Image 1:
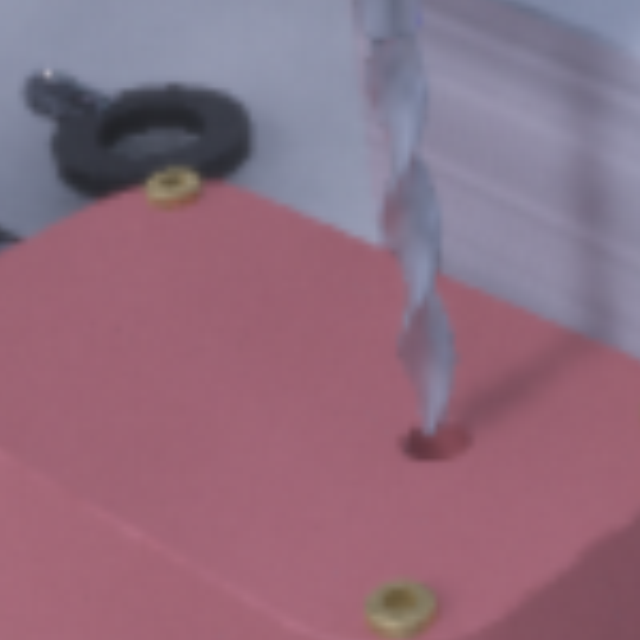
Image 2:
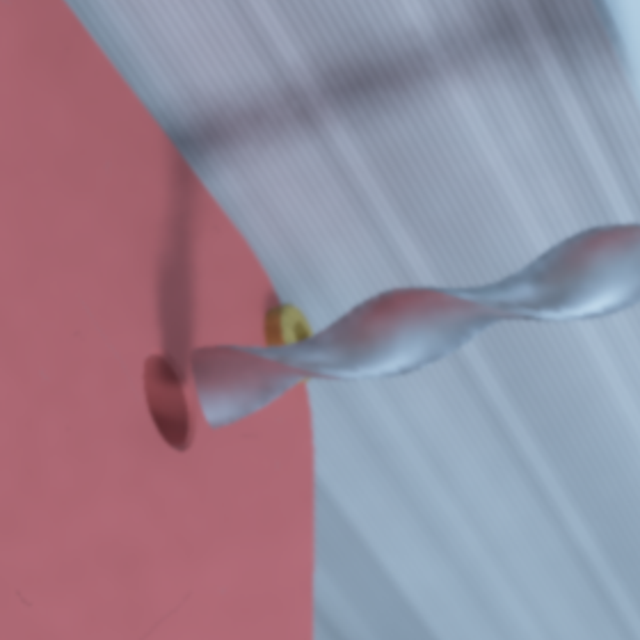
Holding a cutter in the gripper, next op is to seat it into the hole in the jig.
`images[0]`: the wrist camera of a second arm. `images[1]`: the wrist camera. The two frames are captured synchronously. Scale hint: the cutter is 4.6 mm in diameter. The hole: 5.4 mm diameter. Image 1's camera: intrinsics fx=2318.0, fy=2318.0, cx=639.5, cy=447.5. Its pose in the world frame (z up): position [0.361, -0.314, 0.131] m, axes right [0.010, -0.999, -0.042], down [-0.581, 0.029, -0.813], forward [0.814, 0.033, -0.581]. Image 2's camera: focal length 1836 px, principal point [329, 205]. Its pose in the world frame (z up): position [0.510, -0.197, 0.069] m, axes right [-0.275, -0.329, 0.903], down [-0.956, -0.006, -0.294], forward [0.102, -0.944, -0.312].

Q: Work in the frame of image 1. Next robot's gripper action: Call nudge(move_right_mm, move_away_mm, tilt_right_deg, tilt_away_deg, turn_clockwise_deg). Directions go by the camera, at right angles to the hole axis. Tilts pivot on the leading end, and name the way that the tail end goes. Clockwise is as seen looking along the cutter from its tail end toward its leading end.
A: nudge(0.0, 0.0, 0, 0, 0)
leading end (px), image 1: [433, 417]
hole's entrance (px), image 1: [436, 439]
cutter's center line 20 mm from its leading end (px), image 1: [408, 197]
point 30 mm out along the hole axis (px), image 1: [397, 102]
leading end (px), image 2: [203, 389]
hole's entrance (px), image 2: [170, 399]
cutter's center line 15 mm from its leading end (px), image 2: [451, 315]
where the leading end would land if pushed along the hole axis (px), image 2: [170, 399]
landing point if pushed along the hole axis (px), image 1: [436, 439]
